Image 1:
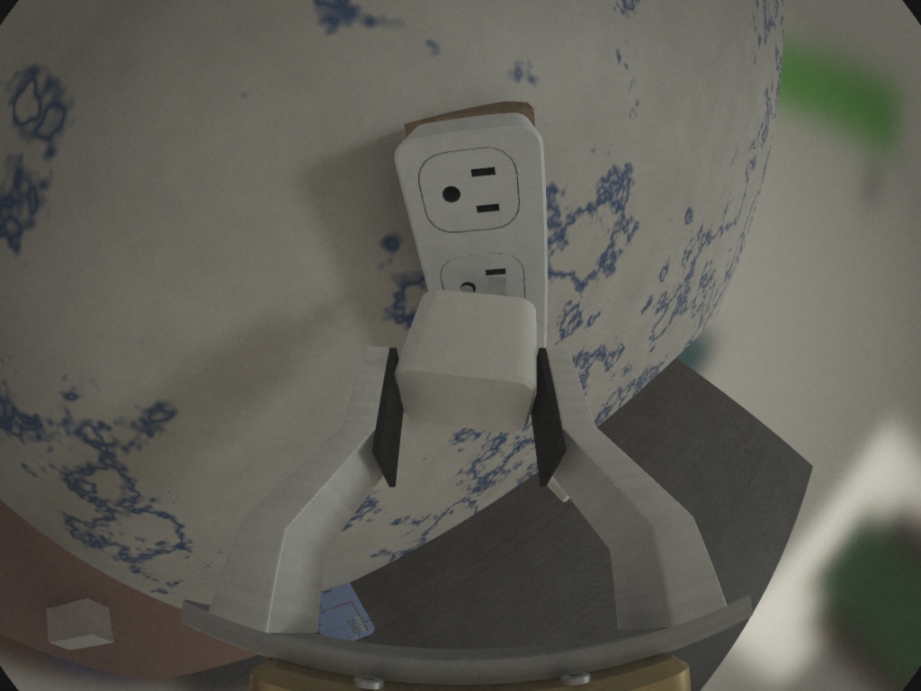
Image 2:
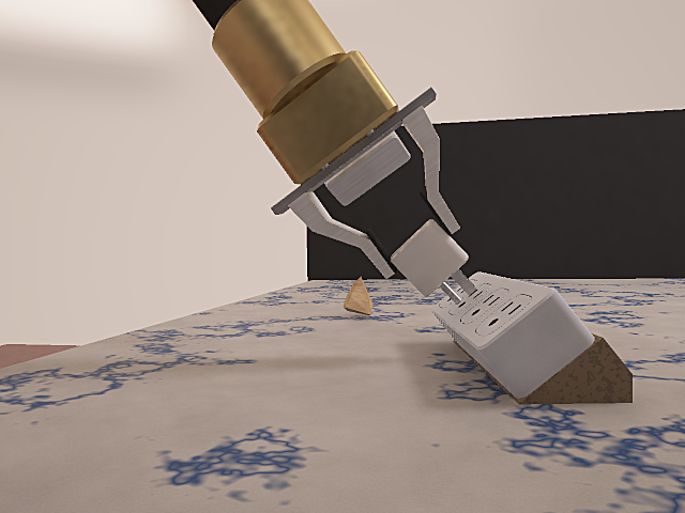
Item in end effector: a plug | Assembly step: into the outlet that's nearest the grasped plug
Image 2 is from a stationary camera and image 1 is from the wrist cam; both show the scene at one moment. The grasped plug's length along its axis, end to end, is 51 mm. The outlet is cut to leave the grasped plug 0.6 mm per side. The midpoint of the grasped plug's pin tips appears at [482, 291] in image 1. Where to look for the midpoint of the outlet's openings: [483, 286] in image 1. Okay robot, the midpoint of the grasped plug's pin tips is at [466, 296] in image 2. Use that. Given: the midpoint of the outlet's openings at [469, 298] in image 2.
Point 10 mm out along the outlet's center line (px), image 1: [483, 303]
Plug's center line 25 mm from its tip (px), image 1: [474, 337]
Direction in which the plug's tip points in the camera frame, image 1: [0.15, -0.71, 0.69]
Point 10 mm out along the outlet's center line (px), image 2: [459, 286]
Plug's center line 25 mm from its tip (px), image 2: [439, 267]
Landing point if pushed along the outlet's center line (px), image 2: [468, 299]
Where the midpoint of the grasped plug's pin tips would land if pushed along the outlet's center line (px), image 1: [482, 287]

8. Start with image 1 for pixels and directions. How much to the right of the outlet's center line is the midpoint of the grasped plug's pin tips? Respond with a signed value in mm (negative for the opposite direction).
0

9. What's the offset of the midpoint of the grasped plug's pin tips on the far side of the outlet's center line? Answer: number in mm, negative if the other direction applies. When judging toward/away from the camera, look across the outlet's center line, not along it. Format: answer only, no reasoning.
0

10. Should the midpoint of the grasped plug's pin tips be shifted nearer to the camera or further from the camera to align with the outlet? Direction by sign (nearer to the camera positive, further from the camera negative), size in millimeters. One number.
0

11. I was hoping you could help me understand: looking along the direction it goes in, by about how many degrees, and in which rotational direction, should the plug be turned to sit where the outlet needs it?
9° counterclockwise

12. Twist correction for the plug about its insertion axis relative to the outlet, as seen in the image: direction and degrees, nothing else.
counterclockwise 9°

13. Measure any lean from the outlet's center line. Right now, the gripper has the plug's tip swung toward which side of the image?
Right

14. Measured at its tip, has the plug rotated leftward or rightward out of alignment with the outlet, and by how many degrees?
Rightward, 5°
